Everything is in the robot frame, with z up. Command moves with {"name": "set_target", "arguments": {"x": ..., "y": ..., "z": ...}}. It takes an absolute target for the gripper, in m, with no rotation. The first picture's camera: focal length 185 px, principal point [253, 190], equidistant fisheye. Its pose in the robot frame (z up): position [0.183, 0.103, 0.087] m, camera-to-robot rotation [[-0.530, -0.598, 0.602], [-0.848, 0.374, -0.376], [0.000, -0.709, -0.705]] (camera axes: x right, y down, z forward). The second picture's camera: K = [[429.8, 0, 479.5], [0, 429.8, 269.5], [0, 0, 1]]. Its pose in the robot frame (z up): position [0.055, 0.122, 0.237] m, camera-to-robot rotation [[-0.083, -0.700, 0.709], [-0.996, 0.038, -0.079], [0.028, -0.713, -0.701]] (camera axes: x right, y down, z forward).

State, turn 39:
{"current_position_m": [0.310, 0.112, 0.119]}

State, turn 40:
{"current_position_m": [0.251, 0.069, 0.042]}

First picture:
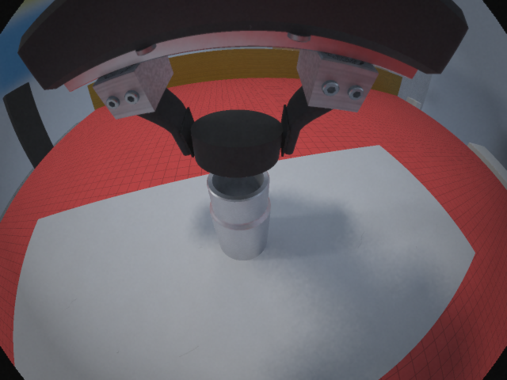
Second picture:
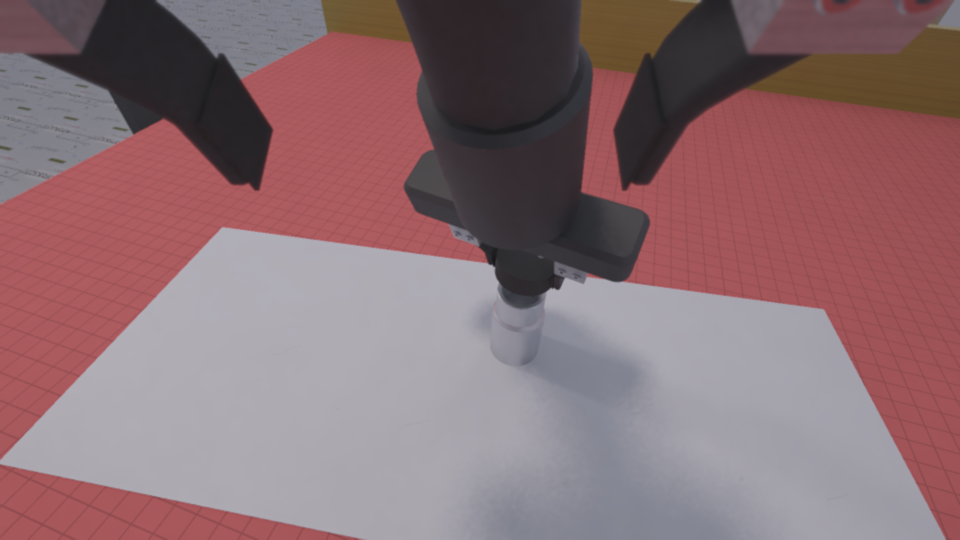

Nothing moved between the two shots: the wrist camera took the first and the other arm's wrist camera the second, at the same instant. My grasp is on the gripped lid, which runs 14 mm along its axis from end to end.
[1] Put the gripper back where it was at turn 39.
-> {"name": "set_target", "arguments": {"x": 0.310, "y": 0.112, "z": 0.119}}
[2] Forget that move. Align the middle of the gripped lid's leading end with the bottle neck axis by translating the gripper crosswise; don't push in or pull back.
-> {"name": "set_target", "arguments": {"x": 0.251, "y": 0.069, "z": 0.042}}
